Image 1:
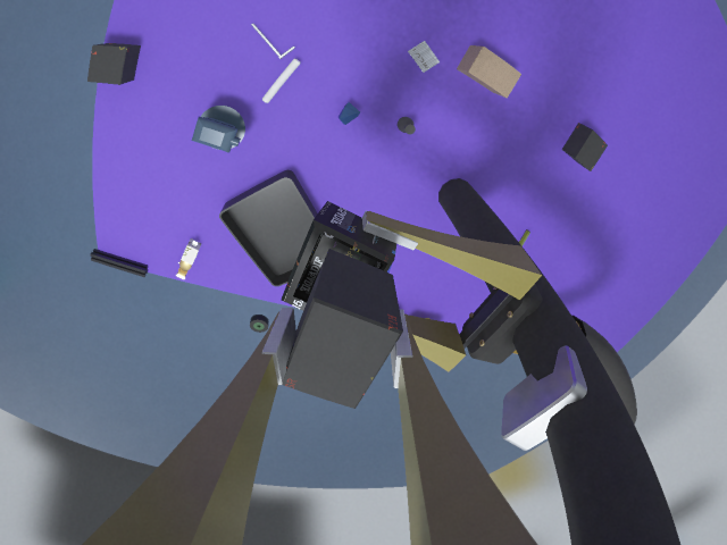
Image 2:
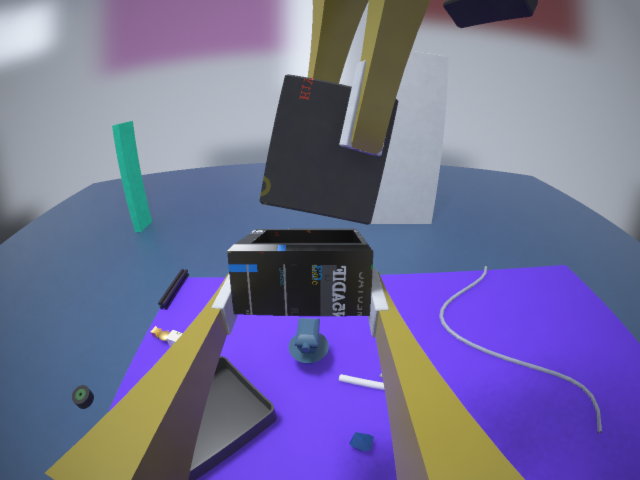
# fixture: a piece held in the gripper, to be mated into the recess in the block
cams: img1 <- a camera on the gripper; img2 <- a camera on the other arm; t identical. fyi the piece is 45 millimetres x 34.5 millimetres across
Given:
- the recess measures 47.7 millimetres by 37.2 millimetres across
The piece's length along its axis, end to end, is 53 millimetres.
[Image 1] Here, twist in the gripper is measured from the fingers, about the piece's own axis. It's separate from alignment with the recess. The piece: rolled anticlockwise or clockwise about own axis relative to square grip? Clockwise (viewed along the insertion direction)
clockwise
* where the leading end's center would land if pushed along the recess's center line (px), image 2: (314, 238)
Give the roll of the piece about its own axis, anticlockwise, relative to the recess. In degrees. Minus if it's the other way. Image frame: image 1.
3
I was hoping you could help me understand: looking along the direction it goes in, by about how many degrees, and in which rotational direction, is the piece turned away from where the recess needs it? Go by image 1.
3° counterclockwise
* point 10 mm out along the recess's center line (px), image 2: (307, 215)
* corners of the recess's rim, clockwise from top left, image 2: (250, 243), (266, 230), (353, 229), (362, 243)
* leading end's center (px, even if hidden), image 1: (344, 297)
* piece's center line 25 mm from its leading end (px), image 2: (326, 153)
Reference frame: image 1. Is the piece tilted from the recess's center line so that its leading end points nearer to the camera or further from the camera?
further
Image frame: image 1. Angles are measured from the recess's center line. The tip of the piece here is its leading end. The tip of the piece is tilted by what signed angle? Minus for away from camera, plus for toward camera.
-11°
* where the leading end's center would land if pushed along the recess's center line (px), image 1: (349, 282)
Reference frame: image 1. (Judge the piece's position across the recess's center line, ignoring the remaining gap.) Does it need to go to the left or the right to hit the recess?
left
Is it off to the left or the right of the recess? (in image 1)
right
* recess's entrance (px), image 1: (335, 281)
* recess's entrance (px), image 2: (307, 235)
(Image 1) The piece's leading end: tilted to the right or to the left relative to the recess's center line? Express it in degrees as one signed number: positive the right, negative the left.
-5
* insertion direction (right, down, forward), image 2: [0.00, 0.97, 0.23]
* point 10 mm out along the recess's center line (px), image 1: (330, 291)
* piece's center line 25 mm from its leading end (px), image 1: (341, 323)
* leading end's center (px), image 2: (314, 207)
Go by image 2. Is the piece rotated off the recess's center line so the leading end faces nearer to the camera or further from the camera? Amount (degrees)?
further, 4 degrees
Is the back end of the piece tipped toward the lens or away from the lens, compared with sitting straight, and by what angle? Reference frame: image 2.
Toward the lens, 4°
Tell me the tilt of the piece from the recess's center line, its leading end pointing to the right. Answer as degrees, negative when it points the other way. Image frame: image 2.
-12
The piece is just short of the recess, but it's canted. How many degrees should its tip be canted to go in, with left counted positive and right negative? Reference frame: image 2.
-12°
